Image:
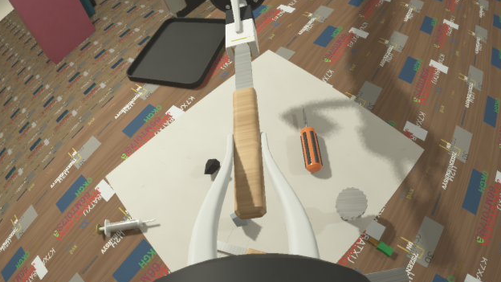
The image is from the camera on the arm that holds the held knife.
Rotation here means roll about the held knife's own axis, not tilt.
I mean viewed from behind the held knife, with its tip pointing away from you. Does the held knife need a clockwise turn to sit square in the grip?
Yes
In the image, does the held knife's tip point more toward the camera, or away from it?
Away
